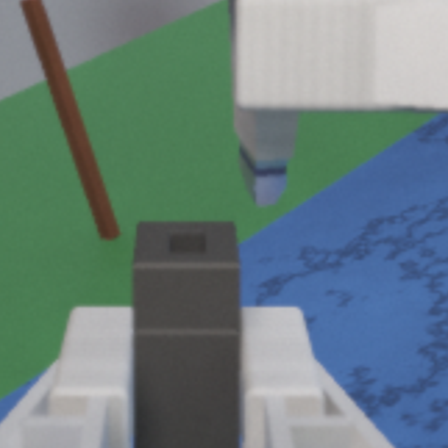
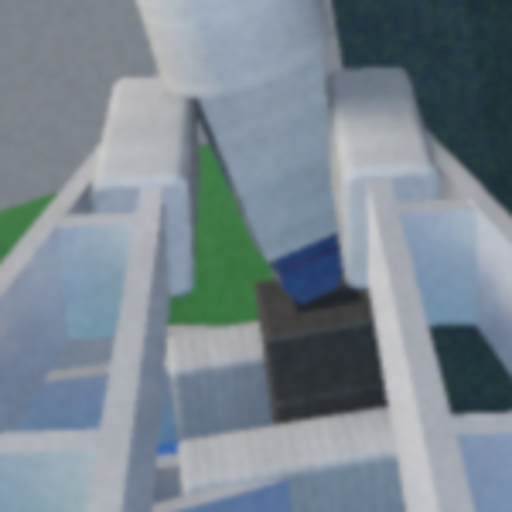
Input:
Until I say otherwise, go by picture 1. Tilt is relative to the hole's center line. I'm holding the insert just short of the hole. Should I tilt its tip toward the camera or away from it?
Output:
Toward the camera.
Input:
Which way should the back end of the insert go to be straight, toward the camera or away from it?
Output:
Away from the camera, by 8°.
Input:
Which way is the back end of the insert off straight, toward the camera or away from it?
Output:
Toward the camera, by 8°.
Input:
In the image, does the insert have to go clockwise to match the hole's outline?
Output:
Yes.
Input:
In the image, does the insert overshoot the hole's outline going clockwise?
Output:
No.
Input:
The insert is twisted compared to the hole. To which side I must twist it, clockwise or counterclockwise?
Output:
Clockwise
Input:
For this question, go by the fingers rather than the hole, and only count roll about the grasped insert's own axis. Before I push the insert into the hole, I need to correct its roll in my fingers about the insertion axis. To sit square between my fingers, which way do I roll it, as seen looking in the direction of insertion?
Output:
Clockwise
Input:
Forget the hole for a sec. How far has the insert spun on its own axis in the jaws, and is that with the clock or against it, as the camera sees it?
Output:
19 degrees against the clock
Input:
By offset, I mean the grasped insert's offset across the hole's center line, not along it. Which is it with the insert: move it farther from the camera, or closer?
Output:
Move it farther from the camera, 1.9 mm.
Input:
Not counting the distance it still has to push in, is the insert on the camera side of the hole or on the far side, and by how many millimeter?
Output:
On the camera side, 1.9 mm.
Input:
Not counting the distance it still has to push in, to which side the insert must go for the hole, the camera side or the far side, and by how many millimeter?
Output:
To the far side, 1.9 mm.
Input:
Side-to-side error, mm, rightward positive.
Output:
8.0 mm
